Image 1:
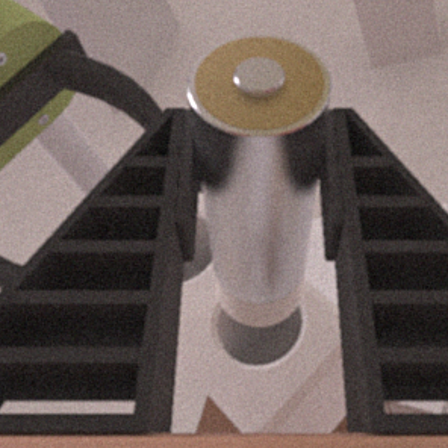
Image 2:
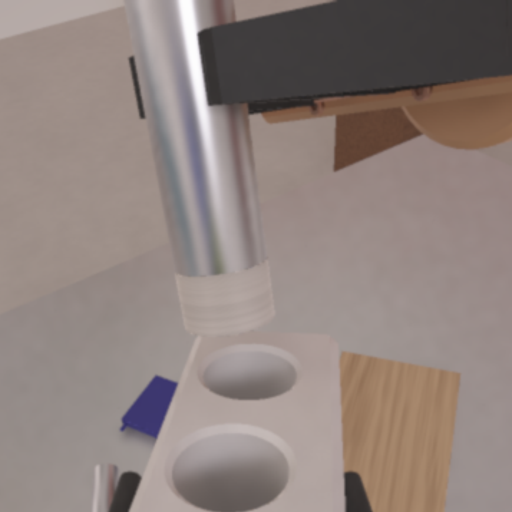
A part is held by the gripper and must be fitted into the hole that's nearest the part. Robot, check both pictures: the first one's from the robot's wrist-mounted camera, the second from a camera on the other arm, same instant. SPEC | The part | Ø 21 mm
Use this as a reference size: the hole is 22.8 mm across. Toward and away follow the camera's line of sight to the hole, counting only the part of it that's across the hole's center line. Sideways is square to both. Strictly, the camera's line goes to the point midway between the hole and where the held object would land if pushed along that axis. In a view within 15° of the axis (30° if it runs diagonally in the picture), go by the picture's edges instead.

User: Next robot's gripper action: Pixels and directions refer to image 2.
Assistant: Tilt the part's rear end 7° right and 9° to the near side, pivoting on its tip. Shift the part 4.4 mm right. Then guide it straight in.
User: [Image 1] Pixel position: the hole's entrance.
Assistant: (258, 320)
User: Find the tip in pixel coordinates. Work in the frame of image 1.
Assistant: (259, 286)
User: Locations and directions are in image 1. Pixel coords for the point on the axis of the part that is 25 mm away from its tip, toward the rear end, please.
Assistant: (259, 234)
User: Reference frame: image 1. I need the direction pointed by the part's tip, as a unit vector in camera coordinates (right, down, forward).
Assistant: [0.00, 0.59, 0.81]
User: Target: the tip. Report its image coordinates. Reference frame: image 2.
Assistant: (229, 321)
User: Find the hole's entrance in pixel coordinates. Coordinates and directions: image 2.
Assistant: (249, 369)
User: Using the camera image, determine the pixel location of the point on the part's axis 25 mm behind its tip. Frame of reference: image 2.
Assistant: (212, 213)
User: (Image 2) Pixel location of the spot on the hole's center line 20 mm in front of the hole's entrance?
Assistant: (248, 294)
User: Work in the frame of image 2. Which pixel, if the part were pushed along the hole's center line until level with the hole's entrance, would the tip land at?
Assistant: (231, 369)
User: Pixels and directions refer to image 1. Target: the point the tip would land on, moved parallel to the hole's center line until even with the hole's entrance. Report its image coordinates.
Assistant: (269, 307)
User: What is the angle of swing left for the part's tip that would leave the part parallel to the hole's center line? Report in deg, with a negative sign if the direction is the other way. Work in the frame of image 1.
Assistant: -10
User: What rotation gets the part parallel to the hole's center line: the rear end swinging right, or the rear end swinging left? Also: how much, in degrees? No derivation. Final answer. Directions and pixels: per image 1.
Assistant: 10° left
